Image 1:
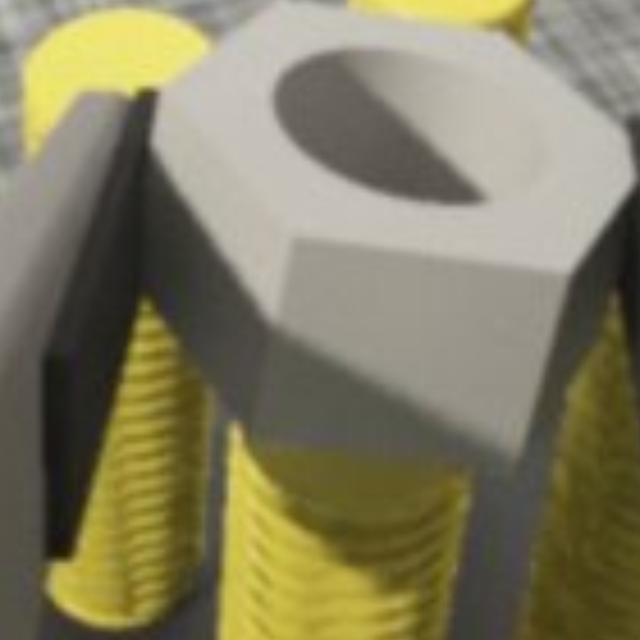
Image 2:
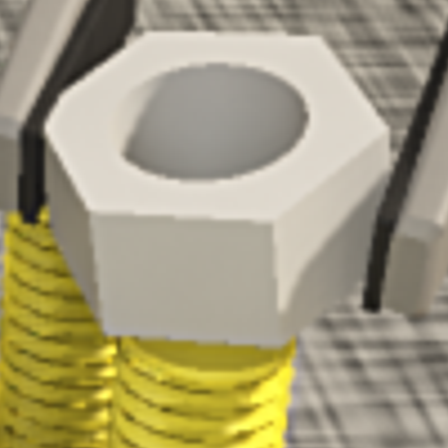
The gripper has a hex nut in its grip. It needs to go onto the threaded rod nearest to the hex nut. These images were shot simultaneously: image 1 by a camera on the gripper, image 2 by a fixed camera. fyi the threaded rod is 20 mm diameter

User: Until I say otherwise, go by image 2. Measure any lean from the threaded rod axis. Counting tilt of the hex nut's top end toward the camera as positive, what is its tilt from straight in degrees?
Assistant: 11.5°
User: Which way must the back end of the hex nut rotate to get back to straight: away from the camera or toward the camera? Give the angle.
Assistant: Away from the camera, 11.5°
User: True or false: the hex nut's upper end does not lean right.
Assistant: true
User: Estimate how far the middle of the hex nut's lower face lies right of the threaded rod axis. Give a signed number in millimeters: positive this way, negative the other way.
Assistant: 0.2
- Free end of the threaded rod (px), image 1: [357, 402]
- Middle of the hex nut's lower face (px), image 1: [365, 310]
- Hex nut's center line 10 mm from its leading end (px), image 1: [391, 201]
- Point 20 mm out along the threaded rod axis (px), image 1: [378, 227]
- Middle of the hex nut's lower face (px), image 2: [218, 245]
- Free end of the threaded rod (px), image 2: [206, 329]
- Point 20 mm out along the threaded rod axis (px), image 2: [225, 168]
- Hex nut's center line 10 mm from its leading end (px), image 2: [212, 173]
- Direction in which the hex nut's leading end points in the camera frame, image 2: [0.19, 0.78, 0.60]
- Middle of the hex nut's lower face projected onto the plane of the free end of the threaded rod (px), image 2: [208, 330]
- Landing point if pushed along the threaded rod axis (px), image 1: [354, 401]
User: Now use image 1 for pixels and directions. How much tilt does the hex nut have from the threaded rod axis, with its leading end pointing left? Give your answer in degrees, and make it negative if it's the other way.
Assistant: 5.5
